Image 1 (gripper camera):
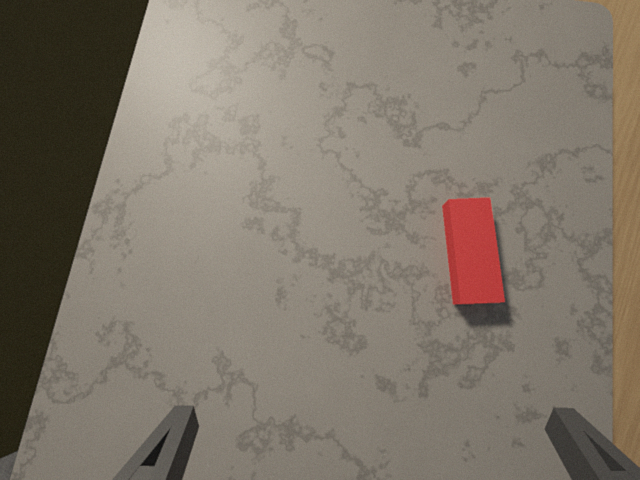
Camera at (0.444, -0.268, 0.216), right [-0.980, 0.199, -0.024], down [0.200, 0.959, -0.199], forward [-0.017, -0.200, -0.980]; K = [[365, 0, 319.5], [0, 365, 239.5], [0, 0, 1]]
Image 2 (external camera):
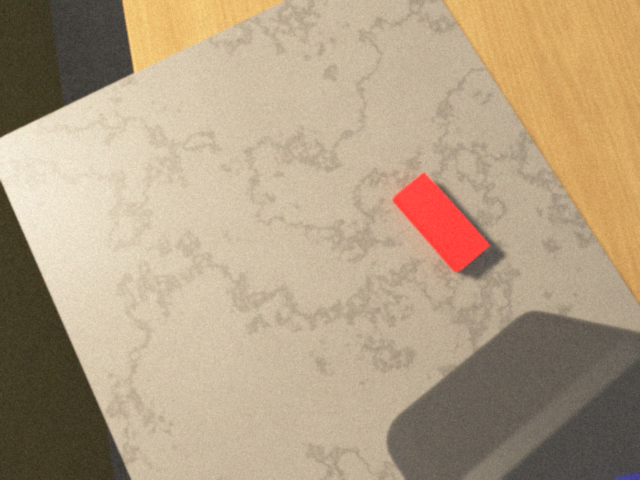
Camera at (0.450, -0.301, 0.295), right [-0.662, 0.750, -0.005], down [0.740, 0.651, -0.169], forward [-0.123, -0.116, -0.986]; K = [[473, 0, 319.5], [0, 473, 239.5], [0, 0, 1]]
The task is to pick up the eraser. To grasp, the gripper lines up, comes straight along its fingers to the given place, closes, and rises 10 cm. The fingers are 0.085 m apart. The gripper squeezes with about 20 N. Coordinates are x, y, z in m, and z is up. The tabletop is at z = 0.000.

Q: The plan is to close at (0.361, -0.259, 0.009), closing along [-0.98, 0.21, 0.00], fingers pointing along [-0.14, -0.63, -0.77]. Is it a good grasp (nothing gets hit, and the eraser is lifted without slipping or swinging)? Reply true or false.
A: true
